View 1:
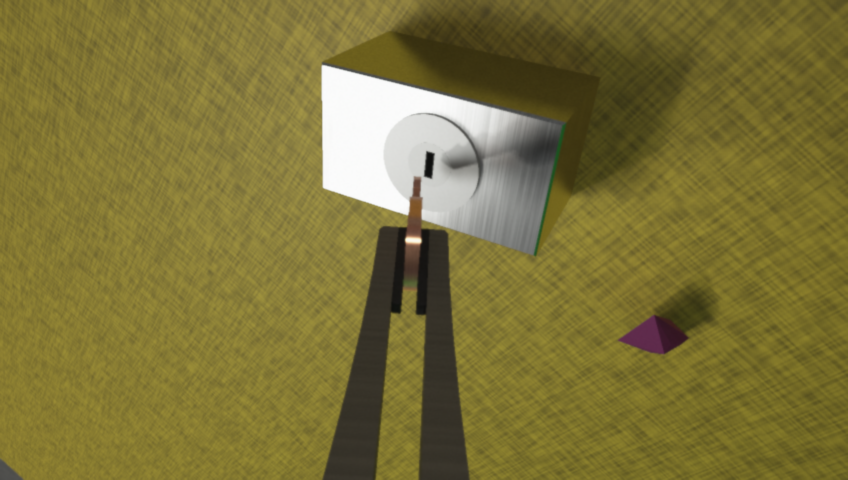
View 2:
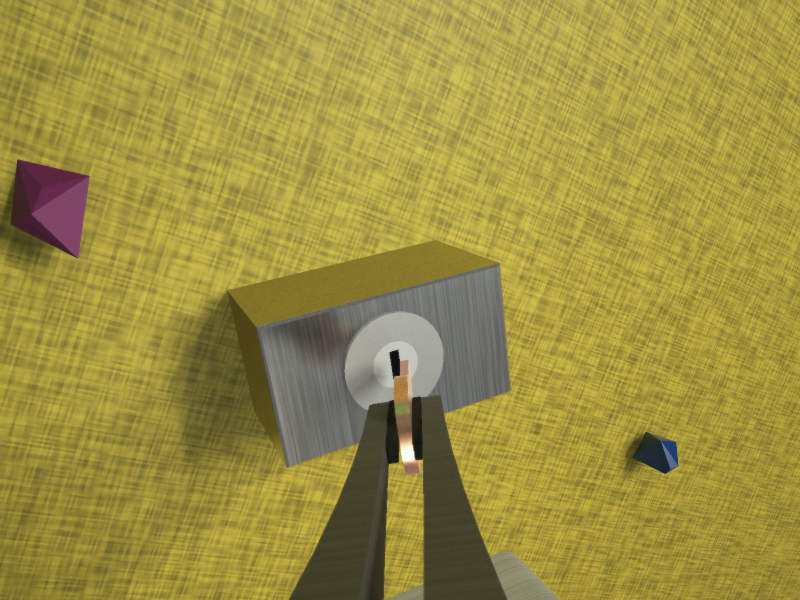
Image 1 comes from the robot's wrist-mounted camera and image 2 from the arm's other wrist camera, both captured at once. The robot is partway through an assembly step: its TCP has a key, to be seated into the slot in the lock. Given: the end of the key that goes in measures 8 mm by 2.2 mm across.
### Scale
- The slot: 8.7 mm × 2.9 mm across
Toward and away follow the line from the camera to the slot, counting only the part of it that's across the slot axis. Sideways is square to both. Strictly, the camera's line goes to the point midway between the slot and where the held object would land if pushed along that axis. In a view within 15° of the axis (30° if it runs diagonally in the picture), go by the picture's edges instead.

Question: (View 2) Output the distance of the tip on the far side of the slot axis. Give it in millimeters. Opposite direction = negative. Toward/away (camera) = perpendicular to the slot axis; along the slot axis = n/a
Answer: -1.1
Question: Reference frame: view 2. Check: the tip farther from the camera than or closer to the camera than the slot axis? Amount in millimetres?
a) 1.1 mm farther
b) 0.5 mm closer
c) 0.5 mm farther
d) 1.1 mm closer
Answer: d
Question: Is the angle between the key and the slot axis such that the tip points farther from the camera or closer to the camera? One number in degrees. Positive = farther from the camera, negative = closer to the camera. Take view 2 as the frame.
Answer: +16.3
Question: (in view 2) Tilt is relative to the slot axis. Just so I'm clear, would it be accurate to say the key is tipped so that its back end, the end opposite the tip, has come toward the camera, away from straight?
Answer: Yes
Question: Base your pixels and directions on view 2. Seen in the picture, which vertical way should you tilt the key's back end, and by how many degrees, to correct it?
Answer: Up, 18.0°
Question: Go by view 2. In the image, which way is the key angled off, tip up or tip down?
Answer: Tip up
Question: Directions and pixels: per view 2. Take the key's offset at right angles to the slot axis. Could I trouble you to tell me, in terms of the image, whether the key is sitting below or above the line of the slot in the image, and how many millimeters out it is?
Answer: Above, 0.8 mm
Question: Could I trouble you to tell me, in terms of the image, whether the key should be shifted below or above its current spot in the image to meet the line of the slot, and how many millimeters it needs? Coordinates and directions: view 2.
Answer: Below, 0.8 mm
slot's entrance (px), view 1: [429, 165]
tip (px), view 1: [417, 180]
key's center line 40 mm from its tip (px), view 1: [411, 264]
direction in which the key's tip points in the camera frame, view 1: [0.02, -0.57, 0.82]
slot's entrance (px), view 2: [395, 364]
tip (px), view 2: [406, 369]
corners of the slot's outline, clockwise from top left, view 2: [389, 352], [398, 349], [402, 376], [393, 379]
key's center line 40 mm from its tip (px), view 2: [407, 441]
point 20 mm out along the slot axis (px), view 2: [426, 388]
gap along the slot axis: 8.0 mm
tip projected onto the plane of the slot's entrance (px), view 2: [394, 360]
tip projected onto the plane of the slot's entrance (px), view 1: [429, 169]
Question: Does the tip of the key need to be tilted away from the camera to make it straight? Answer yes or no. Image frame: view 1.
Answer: no
